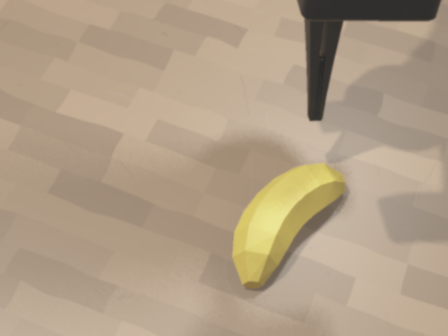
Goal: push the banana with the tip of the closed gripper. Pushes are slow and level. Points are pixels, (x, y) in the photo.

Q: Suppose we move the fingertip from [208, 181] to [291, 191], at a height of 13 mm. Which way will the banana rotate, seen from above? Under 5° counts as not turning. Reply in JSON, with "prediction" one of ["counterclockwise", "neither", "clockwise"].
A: {"prediction": "clockwise"}
